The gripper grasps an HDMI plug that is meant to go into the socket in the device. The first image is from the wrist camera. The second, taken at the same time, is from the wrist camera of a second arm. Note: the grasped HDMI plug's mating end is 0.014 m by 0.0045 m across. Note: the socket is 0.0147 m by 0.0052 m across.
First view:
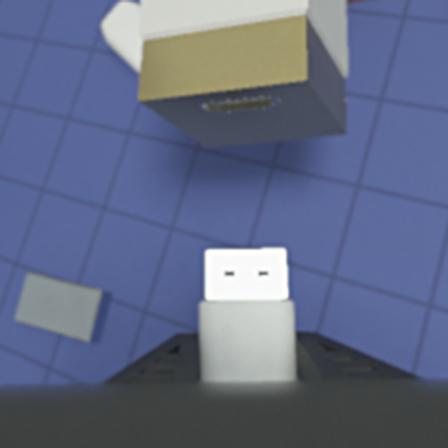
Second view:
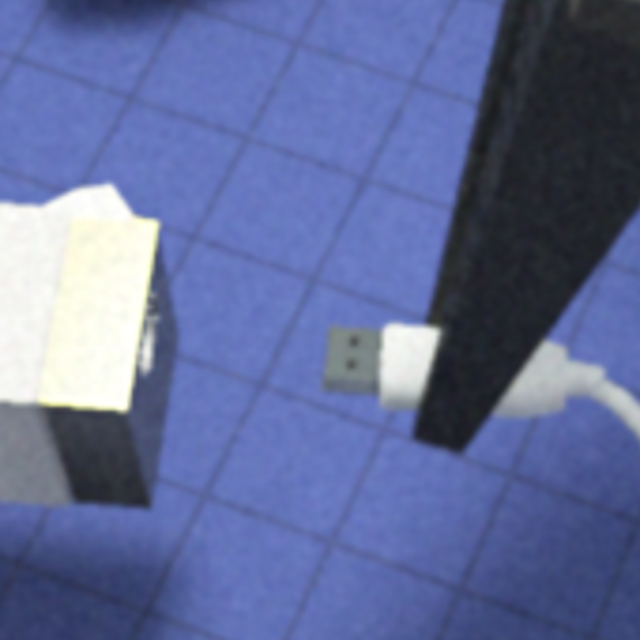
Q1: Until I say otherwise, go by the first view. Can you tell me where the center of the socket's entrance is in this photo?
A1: [240, 105]
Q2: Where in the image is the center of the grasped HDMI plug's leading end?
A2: [245, 251]
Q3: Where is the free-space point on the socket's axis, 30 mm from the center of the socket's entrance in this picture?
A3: [238, 262]
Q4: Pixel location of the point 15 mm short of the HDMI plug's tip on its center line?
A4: [247, 335]
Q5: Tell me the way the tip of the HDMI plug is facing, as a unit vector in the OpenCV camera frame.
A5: [-0.01, -0.96, 0.29]
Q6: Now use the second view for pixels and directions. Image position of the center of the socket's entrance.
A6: [149, 335]
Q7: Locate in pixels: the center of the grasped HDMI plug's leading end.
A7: [325, 362]
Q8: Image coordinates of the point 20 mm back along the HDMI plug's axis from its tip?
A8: [452, 371]
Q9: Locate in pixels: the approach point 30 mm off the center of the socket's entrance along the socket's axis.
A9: [340, 351]
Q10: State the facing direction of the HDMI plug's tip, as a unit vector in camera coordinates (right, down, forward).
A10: [-1.00, -0.06, -0.04]
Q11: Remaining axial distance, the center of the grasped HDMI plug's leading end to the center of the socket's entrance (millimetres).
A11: 27.4 mm
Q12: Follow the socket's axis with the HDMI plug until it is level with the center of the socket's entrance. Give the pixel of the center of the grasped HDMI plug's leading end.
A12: [151, 348]
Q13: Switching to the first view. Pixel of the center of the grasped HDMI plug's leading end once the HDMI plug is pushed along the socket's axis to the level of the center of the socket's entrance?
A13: [247, 111]
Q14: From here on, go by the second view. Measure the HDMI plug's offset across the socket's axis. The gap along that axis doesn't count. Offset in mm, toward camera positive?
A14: -3.1 mm
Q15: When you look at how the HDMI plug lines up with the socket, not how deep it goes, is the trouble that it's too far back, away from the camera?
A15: Yes
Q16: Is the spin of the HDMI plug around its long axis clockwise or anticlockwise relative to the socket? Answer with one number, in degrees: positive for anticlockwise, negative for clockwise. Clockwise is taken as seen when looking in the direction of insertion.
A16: -24
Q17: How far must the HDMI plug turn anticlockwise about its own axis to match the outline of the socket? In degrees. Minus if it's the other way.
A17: 24
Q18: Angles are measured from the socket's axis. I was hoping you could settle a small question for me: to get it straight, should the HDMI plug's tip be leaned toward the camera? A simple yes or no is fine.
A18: No
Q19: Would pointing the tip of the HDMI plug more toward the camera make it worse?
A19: Yes
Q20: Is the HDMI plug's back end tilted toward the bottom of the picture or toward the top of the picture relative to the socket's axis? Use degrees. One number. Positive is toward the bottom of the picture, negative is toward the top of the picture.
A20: -1
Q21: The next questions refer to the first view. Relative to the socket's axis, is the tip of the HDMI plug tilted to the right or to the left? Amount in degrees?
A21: 2° left
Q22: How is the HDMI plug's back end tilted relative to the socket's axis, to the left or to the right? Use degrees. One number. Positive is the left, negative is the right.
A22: -2
